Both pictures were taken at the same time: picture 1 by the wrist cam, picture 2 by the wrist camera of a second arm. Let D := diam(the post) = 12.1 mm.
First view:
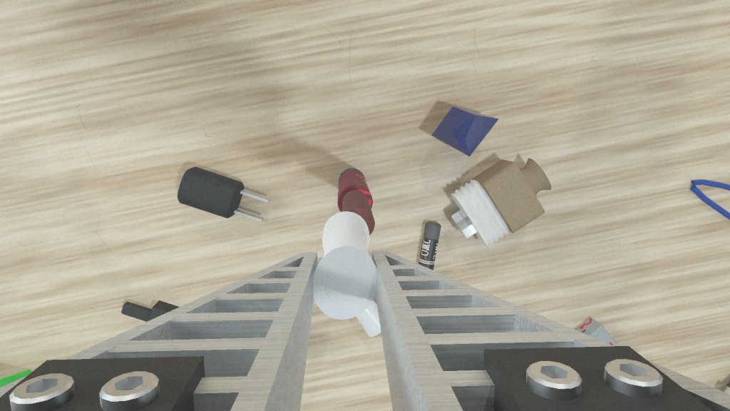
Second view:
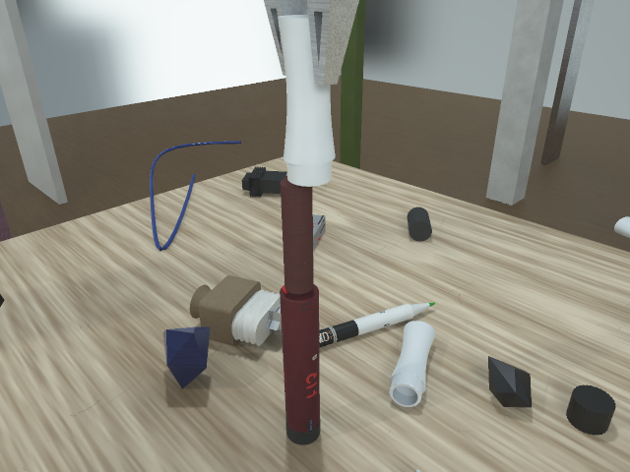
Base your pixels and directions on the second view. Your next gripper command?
Shift the held attachment 5 mm left and 2 mm away from the camera. Then push it straight on.
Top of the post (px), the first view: (358, 224)
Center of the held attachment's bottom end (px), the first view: (345, 233)
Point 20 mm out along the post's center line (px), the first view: (360, 238)
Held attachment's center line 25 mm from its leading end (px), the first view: (345, 251)
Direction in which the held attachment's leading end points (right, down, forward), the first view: [-0.03, -0.17, 0.99]
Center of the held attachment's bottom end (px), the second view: (309, 178)
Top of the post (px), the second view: (296, 177)
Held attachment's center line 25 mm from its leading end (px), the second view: (308, 110)
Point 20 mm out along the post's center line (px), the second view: (294, 124)
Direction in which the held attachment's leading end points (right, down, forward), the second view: [0.01, 0.88, 0.47]
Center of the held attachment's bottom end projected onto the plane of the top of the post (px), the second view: (309, 179)
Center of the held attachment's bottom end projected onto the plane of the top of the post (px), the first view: (345, 233)
